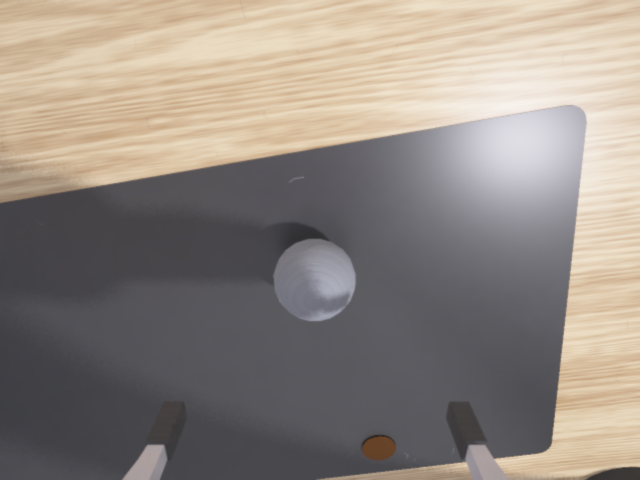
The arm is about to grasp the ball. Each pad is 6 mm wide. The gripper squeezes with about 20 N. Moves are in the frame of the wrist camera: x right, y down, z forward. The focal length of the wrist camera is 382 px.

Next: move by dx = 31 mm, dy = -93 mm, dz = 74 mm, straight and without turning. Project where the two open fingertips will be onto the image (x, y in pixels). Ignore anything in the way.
[288, 184] and [458, 185]

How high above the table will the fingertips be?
-6 mm

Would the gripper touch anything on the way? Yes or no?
Yes
